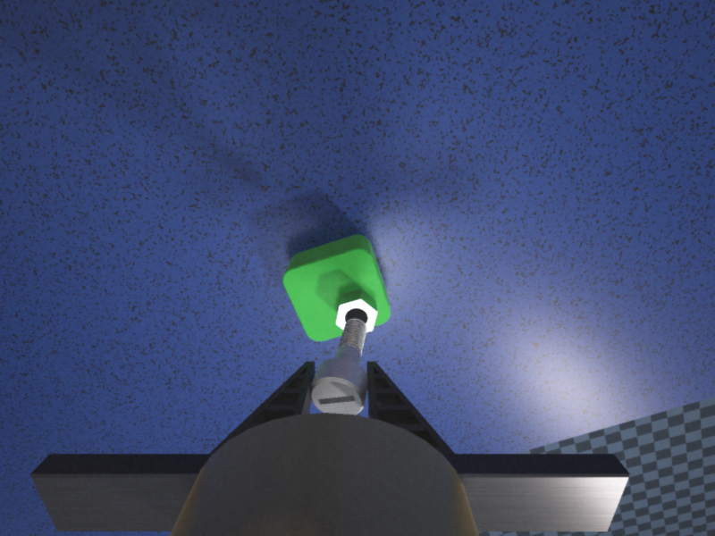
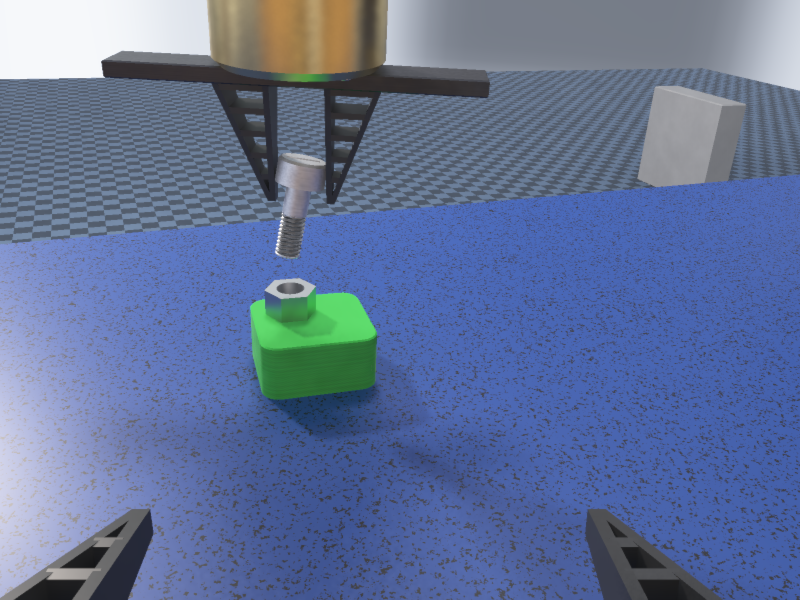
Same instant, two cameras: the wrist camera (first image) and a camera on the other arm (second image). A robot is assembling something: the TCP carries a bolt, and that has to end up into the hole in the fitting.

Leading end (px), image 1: (356,327)
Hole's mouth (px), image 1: (356,318)
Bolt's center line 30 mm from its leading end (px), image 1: (341,380)
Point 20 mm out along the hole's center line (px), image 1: (356,342)
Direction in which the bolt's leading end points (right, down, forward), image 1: [0.17, -0.47, 0.87]
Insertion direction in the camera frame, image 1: [0.00, -0.38, 0.92]
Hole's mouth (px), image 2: (290,288)
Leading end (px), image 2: (287,254)
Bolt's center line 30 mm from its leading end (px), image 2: (300,181)
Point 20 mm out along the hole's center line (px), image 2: (289,243)
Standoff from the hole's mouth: 18 mm
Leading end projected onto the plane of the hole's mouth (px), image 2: (288,294)
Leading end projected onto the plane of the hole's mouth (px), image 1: (356,306)

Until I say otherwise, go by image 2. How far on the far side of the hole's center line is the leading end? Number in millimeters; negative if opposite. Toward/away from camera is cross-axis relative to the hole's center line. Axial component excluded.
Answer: -6

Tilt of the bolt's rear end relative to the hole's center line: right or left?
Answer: Right

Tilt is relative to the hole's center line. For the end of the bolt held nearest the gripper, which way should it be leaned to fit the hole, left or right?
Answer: left

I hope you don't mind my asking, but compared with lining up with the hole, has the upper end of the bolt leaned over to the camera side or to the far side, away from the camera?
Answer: Far side

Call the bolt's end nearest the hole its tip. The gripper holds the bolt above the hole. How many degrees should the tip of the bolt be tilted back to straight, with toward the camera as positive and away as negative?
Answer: -4.0°
